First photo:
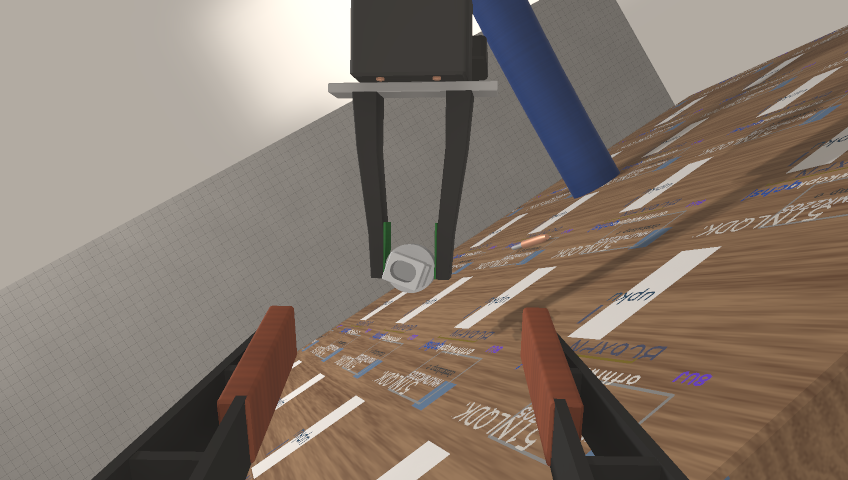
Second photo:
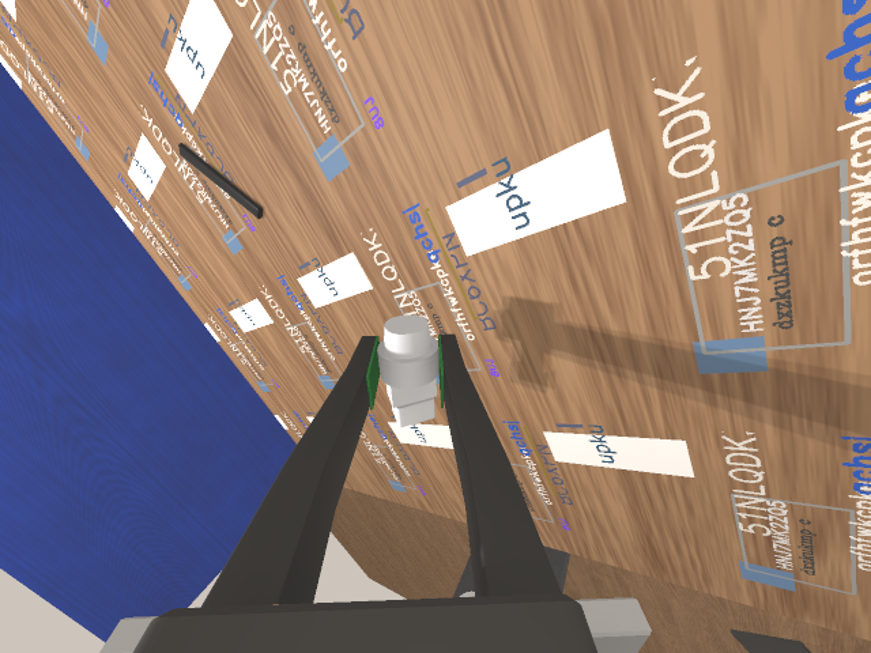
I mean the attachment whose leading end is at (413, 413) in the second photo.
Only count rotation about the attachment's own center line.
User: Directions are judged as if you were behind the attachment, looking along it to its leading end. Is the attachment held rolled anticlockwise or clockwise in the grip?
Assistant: anticlockwise
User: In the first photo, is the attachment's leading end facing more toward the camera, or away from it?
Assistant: toward
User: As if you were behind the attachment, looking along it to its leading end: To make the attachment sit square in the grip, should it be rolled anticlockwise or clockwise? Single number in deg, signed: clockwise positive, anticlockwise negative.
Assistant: 19.4
